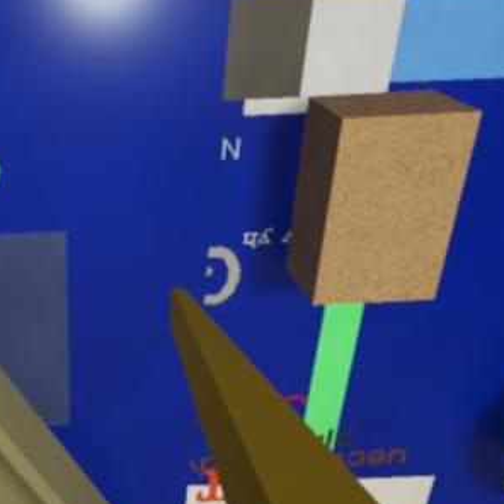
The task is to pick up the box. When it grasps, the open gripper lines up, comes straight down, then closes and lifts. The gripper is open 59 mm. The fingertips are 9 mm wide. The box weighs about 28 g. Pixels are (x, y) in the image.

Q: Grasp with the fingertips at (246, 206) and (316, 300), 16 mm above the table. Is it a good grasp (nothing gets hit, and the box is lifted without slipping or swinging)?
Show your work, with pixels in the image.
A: Way in: clear.
The fingers overlap it by 13 mm from their tips.
They meet a corner or a slope.
That's too steep for friction to hold.
Answer: No.
